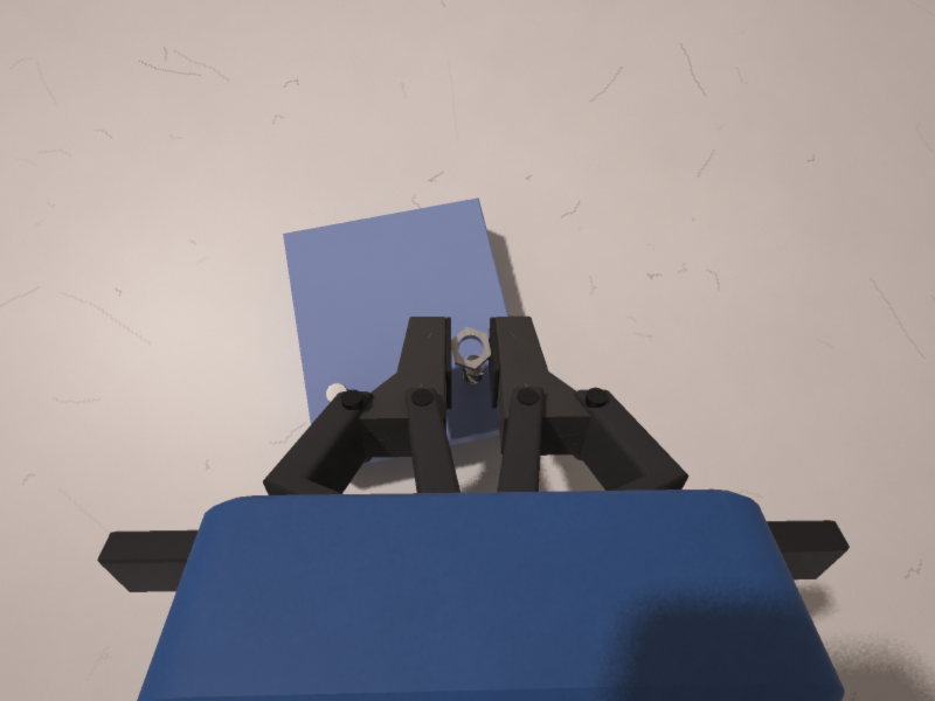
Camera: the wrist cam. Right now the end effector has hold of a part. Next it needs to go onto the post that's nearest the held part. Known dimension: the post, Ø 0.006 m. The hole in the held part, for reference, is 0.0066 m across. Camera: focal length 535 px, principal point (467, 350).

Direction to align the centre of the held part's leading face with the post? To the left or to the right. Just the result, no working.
right
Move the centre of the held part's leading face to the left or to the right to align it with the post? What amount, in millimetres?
right, 1.1 mm
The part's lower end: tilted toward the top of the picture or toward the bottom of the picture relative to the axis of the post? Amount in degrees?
up, 5°
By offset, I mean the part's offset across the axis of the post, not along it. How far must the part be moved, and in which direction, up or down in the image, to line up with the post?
2.3 mm down
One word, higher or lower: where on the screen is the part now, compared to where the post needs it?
higher
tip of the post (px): (474, 364)
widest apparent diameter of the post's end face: 21 px
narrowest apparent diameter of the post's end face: 20 px
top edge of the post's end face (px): (474, 354)
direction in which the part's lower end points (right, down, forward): [0.01, 0.17, 0.99]
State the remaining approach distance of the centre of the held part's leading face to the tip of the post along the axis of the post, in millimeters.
Unclear from nearly end-on: roughly 0 to 14 mm. A side view would settle it.
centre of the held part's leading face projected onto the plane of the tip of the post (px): (470, 356)
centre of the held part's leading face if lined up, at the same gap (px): (474, 359)
